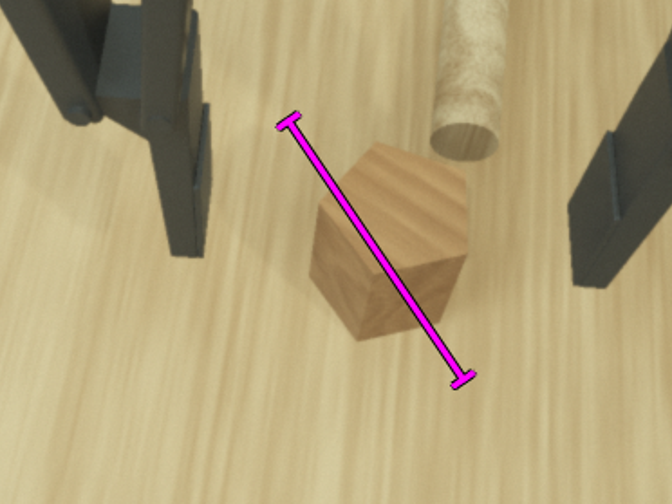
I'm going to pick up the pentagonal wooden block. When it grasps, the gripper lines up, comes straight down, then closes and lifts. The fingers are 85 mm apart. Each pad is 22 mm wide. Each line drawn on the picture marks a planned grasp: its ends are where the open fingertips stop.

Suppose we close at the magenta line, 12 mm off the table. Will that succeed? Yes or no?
Yes
